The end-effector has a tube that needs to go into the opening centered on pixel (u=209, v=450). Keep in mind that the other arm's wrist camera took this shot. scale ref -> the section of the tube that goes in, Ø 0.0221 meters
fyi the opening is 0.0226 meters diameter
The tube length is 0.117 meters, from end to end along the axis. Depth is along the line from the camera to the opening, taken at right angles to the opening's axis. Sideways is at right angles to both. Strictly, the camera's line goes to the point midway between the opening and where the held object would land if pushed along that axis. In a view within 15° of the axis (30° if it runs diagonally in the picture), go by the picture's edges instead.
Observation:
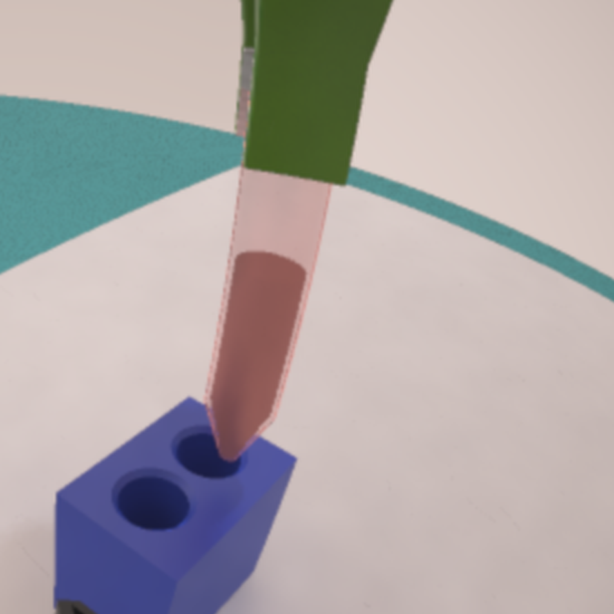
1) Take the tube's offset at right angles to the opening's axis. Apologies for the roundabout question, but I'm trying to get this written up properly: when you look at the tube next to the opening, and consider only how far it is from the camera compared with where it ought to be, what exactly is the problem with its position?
It's too close to the camera
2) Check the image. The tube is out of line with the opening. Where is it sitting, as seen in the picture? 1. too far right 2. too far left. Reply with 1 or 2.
1
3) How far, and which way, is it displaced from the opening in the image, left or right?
6 mm right
